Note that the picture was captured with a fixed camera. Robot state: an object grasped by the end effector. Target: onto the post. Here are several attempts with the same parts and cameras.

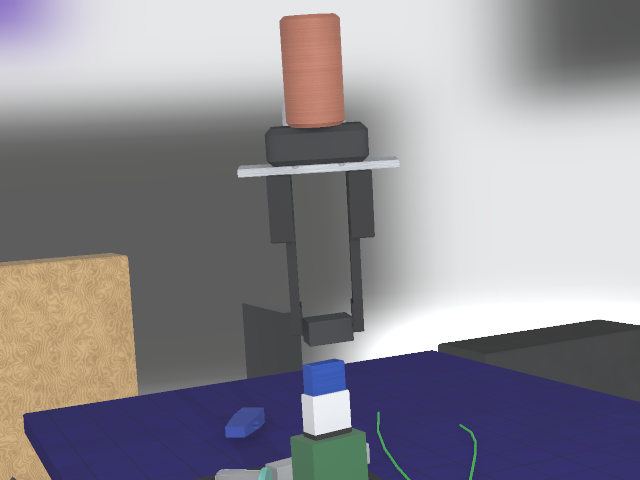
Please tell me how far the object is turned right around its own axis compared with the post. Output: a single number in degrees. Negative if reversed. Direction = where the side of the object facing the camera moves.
-17
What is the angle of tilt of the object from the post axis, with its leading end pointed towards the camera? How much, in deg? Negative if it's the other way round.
-6
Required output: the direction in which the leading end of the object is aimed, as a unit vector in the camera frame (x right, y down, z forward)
[0.06, 0.98, 0.16]

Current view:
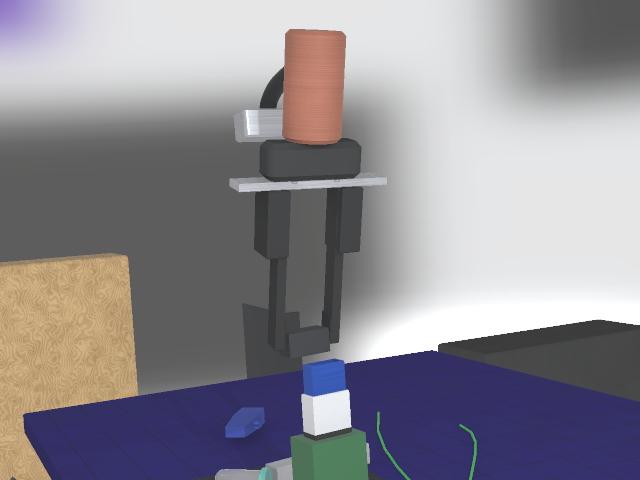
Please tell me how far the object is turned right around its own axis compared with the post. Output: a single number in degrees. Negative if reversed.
-3
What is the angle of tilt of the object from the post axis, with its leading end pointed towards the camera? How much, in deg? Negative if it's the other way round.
-1
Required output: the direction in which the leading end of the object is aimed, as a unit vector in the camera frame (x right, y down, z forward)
[0.08, 0.99, 0.07]

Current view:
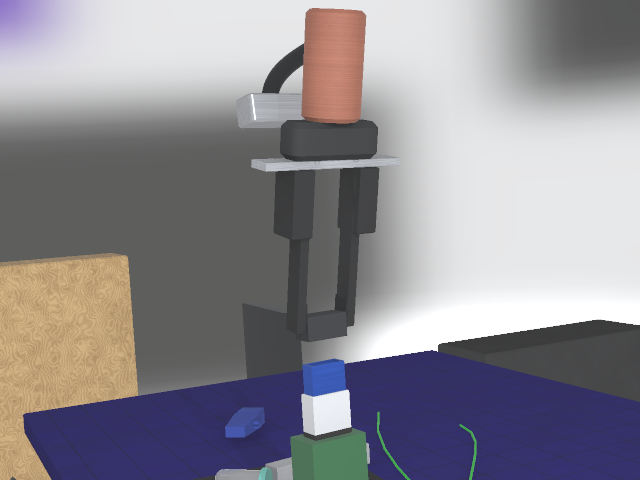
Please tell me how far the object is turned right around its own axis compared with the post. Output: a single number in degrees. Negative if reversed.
0
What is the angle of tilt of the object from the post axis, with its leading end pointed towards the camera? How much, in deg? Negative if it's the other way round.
0
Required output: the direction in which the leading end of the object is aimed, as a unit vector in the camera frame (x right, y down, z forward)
[0.06, 1.00, 0.05]

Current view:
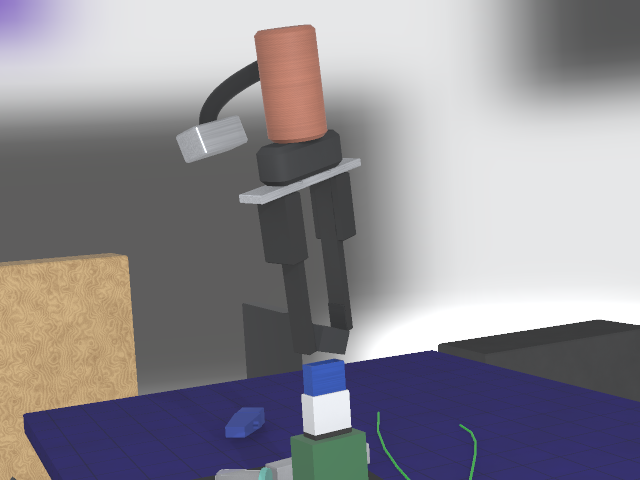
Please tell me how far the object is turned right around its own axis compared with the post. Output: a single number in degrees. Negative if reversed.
20
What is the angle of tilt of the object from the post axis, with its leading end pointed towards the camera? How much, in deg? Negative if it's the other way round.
7
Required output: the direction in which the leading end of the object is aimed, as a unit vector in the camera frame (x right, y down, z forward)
[-0.21, 0.98, -0.06]
